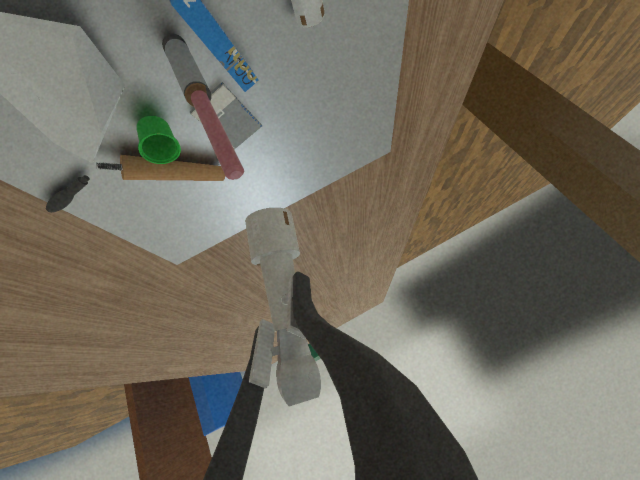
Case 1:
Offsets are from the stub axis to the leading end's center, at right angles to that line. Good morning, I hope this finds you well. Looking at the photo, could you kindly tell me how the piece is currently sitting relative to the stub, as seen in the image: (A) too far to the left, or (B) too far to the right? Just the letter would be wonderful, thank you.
B
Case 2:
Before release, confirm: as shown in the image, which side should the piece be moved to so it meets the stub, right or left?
Left
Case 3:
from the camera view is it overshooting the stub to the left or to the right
to the right
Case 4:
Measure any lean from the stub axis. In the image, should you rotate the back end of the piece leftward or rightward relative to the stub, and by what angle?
Rightward, 15°
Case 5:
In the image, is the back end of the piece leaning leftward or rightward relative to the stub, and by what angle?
Leftward, 15°
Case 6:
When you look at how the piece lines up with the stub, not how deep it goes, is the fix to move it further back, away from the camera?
No
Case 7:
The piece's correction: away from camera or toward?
Toward the camera.
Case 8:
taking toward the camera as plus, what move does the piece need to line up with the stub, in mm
+1.5 mm
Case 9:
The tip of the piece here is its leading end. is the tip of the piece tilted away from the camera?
no
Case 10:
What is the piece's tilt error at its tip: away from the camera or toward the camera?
The tip is off by 8° toward the camera.
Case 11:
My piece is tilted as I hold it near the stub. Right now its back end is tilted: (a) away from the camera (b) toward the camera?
a
